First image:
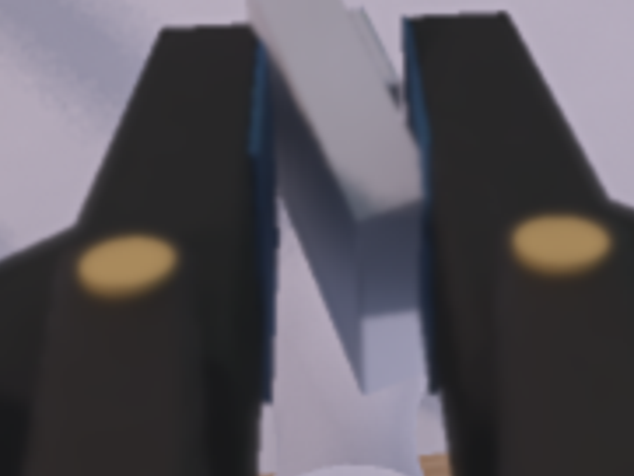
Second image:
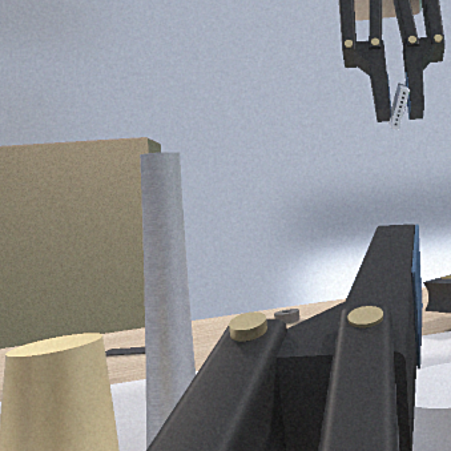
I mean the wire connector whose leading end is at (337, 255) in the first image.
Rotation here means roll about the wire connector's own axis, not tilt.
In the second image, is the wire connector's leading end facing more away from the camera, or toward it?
toward
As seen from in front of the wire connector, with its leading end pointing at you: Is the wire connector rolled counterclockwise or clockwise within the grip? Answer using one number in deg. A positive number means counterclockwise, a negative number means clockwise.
-19
